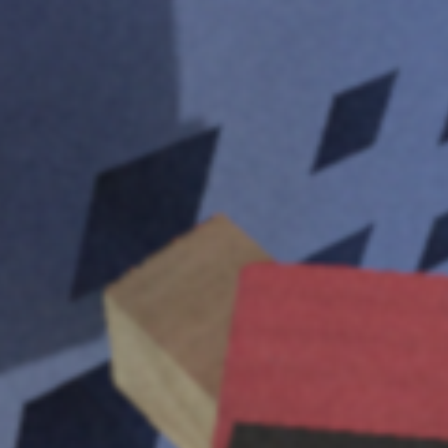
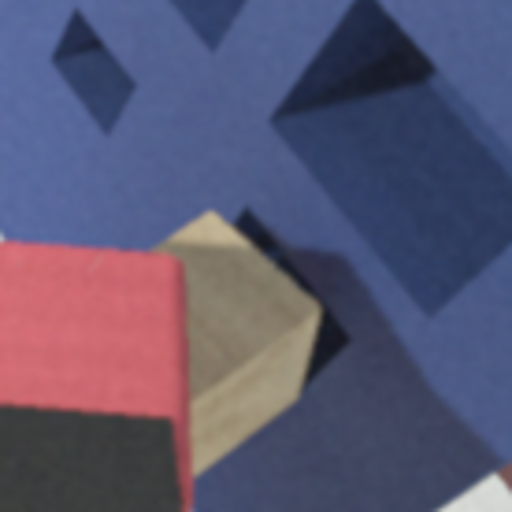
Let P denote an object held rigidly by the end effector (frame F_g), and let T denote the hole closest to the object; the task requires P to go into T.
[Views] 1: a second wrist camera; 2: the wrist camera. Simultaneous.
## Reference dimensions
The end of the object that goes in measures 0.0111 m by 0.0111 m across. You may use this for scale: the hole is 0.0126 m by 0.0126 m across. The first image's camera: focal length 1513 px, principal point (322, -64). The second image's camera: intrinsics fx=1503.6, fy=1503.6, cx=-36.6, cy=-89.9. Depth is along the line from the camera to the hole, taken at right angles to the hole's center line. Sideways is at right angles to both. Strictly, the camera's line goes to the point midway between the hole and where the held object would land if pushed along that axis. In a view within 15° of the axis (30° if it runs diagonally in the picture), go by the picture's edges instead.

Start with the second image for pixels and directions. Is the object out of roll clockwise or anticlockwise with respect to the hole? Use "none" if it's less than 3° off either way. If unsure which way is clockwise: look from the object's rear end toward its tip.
anticlockwise
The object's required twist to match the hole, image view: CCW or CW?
CW
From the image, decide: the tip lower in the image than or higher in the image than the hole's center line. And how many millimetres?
higher, 0.6 mm
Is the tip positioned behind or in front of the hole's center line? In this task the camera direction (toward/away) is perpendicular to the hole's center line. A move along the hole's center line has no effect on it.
in front
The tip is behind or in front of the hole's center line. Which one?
in front
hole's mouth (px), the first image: (146, 212)
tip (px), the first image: (163, 292)
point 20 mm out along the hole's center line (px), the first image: (330, 379)
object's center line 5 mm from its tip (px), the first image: (204, 333)
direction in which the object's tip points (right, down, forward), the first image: [-0.68, -0.47, 0.56]
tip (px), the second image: (260, 300)
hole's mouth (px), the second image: (268, 304)
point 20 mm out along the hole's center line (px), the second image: (73, 430)
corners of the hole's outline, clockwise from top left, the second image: (246, 204), (352, 340), (290, 401), (194, 273)
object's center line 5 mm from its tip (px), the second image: (212, 334)
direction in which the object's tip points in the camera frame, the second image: [0.80, -0.37, 0.47]
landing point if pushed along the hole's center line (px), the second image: (294, 278)
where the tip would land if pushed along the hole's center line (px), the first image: (132, 264)
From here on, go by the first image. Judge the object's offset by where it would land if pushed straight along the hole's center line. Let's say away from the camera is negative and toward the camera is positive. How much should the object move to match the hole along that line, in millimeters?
+3.8 mm
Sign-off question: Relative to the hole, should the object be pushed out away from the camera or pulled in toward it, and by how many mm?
In toward the camera, 3.8 mm
